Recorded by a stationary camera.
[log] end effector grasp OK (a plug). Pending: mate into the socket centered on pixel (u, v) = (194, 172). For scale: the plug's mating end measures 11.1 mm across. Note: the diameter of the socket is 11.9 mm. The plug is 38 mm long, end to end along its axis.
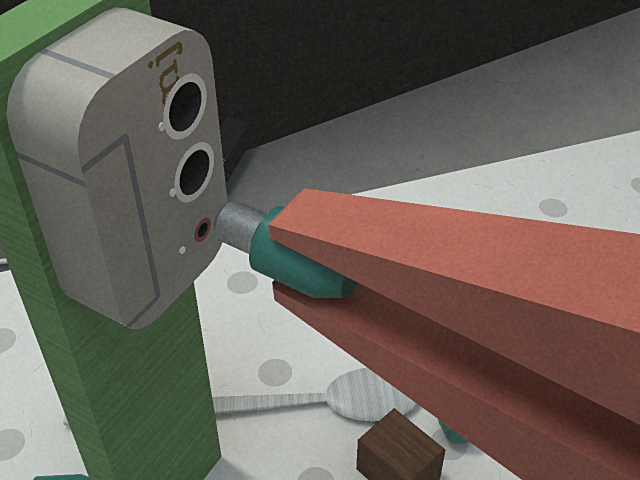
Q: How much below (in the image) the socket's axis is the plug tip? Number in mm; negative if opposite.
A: +7.8
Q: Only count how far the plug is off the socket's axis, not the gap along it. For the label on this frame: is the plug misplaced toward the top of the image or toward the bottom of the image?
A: Bottom
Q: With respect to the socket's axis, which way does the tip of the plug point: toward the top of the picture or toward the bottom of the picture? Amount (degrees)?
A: 0.6 degrees up
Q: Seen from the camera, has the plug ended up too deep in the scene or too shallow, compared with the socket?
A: Too deep
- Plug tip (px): [222, 218]
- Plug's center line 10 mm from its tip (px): [255, 232]
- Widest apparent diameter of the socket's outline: 48 px
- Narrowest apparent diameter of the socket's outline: 26 px
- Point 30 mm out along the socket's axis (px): [297, 214]
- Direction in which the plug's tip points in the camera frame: [-0.86, -0.37, 0.36]
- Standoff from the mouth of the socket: 7.3 mm
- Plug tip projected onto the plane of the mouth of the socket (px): [199, 208]
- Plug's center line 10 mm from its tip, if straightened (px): [255, 232]
